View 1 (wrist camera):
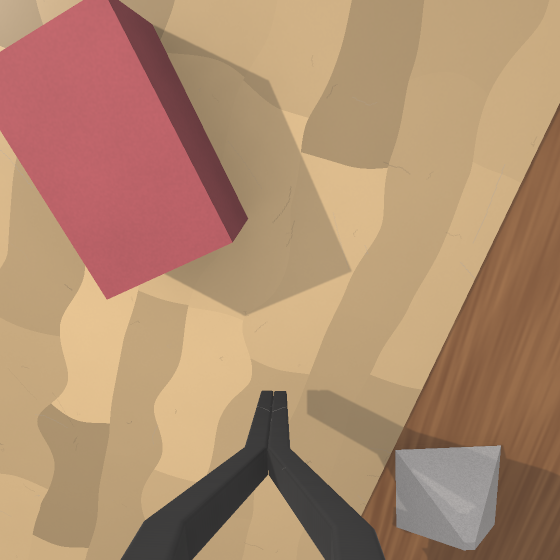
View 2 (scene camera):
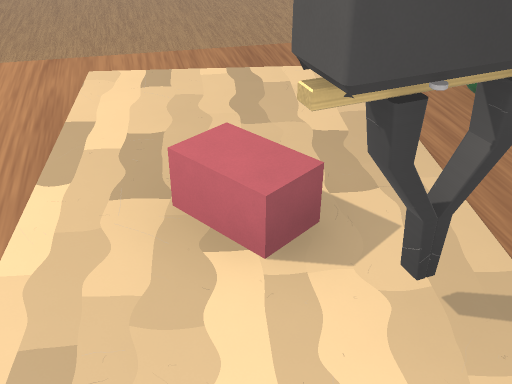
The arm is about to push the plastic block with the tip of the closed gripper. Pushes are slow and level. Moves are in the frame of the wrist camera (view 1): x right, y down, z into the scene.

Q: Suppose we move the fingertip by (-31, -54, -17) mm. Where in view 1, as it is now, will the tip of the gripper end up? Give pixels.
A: (167, 233)

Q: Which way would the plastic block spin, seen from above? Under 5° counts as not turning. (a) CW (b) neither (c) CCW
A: b
